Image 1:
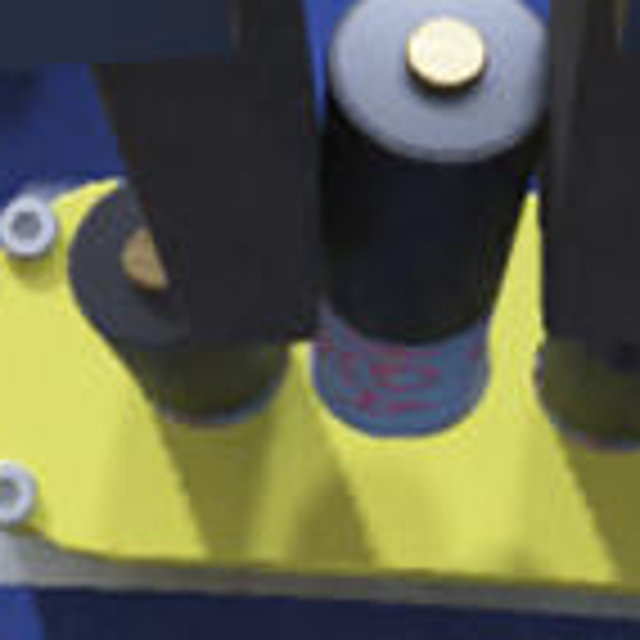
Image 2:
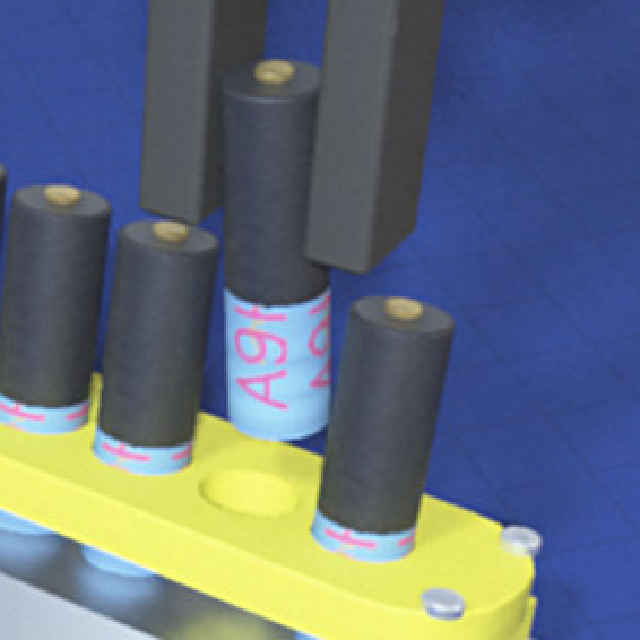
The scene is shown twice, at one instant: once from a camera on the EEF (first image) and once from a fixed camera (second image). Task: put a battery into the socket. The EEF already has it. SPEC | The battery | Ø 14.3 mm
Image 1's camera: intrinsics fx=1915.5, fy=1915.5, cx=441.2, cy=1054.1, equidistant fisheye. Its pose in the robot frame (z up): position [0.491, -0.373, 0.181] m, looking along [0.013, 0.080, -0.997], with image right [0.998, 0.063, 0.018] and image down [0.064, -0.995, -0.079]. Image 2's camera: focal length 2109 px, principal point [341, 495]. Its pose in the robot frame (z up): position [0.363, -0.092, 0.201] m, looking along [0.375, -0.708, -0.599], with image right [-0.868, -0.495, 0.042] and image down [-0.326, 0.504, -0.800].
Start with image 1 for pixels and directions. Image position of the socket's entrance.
[412, 360]
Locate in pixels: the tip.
[392, 364]
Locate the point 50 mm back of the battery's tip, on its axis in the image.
[444, 61]
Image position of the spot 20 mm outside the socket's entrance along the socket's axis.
[409, 310]
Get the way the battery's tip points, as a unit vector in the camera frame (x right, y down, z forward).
[-0.09, 0.03, 1.00]
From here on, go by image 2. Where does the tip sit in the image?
[279, 415]
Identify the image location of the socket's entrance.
[250, 493]
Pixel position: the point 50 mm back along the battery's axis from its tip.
[274, 77]
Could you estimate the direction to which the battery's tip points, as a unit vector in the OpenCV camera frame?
[0.00, 0.84, 0.54]
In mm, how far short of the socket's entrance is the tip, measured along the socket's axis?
11.7 mm
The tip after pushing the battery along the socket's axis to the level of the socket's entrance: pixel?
[268, 490]
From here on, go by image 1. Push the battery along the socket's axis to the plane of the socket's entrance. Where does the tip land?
[395, 390]
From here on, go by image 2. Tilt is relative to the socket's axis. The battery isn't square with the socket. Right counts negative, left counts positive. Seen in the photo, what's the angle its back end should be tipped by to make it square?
-9°
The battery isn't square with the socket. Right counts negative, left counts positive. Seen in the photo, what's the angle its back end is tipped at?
9°
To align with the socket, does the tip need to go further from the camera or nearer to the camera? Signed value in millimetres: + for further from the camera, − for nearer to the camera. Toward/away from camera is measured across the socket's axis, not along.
-2.0
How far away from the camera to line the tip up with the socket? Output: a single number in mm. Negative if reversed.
-2.0
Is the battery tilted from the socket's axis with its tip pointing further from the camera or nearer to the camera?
further
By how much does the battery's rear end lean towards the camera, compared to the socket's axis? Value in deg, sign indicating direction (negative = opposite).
8
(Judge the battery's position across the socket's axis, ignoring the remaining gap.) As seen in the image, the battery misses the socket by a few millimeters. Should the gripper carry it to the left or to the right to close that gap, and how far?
To the left, 2.4 mm
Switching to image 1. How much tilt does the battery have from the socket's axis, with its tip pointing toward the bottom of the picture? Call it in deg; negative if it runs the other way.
10
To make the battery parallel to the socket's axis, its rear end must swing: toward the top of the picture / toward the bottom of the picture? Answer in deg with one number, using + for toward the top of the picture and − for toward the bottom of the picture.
-10
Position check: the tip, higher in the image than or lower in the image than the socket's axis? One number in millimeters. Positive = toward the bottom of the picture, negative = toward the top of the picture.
2.8
